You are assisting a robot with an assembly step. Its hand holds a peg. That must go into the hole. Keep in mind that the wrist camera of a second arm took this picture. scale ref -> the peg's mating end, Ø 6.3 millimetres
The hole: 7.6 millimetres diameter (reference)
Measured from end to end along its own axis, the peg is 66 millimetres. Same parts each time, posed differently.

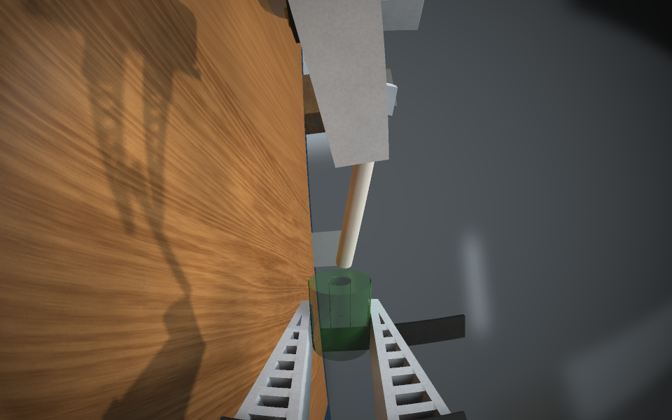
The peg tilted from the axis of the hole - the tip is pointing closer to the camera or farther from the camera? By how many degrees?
20 degrees farther

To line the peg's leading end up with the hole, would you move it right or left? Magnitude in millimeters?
2 mm left

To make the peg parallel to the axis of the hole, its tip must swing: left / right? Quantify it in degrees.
10 degrees right
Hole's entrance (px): x=339, y=280
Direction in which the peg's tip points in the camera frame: [-0.14, 0.86, 0.48]

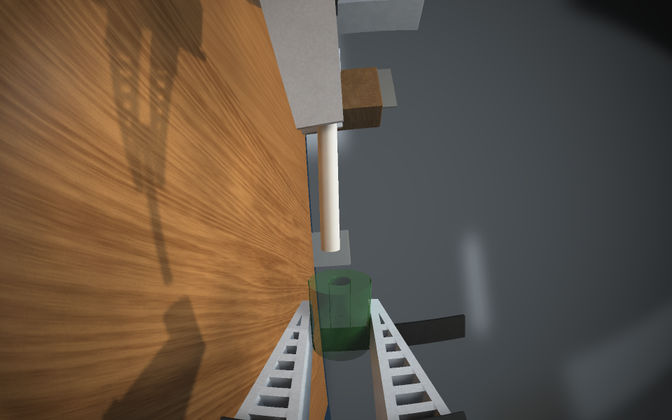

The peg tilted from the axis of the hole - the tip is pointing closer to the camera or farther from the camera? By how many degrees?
1 degree closer

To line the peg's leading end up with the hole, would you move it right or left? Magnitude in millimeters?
3 mm right

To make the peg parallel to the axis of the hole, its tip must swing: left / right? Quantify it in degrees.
0 degrees
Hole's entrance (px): x=339, y=280
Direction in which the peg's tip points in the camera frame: [0.03, 0.99, 0.15]

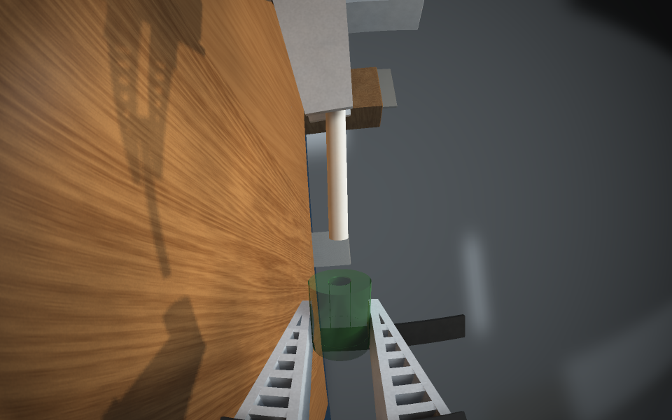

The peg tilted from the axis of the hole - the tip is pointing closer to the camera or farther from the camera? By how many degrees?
0 degrees

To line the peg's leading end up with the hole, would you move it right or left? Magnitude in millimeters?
0 mm

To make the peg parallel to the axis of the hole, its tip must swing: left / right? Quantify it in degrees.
0 degrees
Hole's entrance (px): x=339, y=280
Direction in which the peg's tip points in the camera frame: [0.03, 0.99, 0.16]
